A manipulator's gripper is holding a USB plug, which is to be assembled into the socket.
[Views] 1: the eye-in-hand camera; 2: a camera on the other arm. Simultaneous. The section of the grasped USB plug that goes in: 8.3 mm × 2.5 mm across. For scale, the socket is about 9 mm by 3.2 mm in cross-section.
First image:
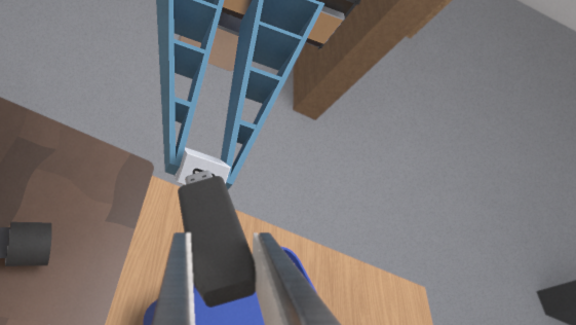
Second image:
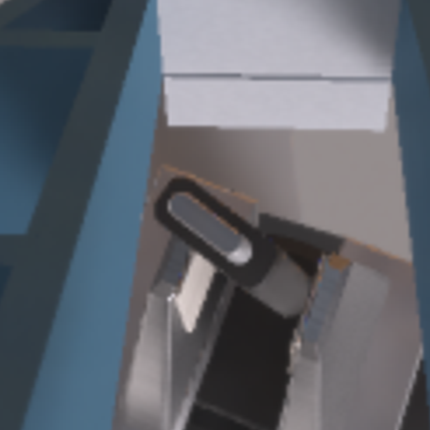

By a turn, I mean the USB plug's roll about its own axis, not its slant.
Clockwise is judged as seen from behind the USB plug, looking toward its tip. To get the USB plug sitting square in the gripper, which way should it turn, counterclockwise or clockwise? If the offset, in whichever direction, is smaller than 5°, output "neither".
Clockwise
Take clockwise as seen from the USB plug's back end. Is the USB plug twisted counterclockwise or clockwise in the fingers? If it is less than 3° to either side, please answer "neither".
Counterclockwise
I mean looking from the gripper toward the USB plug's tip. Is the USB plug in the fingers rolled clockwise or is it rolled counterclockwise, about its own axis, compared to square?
Counterclockwise
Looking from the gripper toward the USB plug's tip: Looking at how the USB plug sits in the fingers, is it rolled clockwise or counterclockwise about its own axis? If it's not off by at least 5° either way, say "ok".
Counterclockwise
